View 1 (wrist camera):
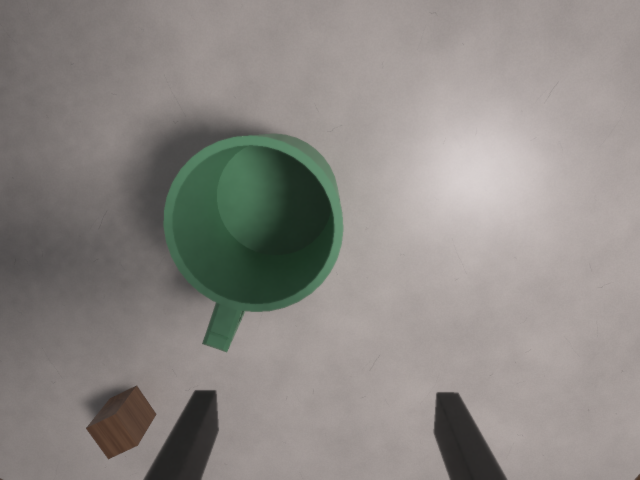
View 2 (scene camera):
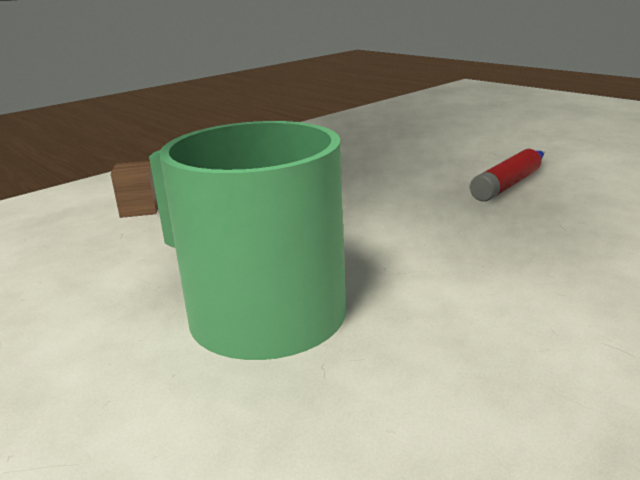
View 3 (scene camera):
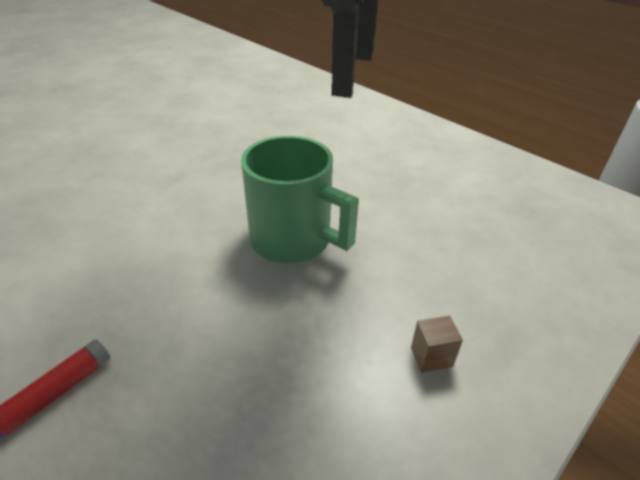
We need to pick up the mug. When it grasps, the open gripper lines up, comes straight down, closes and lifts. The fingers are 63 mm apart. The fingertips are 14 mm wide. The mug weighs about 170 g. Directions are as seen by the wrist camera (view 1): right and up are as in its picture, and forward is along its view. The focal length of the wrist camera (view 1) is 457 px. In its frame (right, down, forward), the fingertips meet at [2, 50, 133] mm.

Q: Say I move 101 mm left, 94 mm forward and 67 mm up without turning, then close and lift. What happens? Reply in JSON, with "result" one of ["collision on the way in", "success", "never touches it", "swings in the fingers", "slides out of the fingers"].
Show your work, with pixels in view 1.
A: Open fingertips: [56, 204] and [182, 205]
Their height above the table: 31 mm
Way in: a finger hits the mug at [166, 240].
Answer: {"result": "collision on the way in"}
